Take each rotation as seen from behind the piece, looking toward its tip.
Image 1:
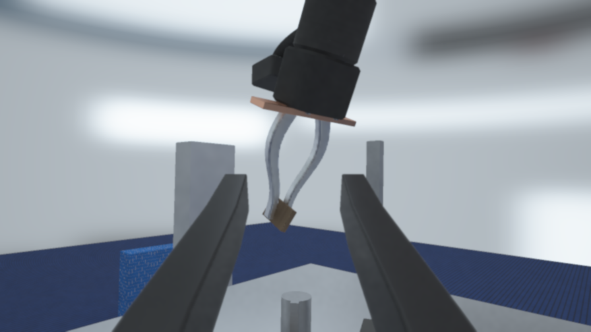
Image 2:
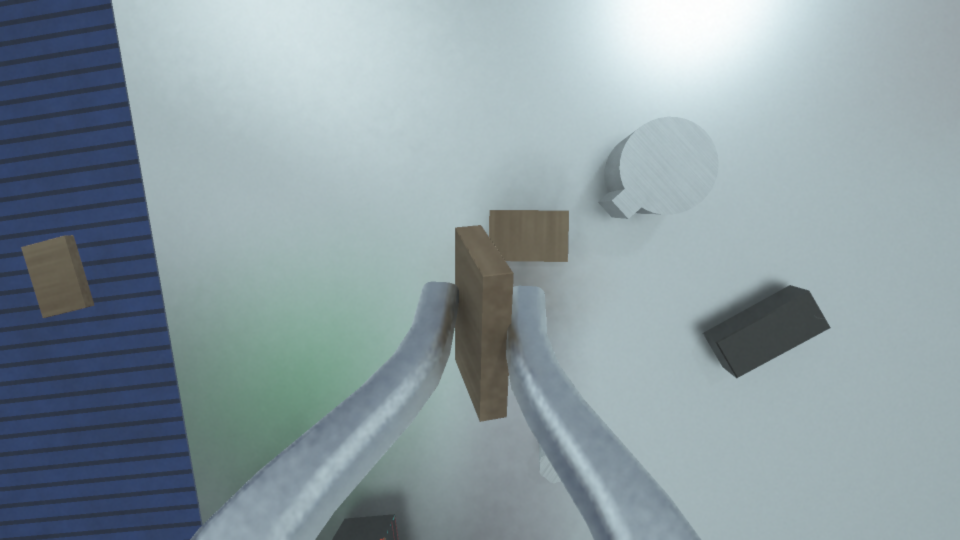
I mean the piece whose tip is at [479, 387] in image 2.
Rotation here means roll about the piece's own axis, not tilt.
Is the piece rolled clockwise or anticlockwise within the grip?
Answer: anticlockwise
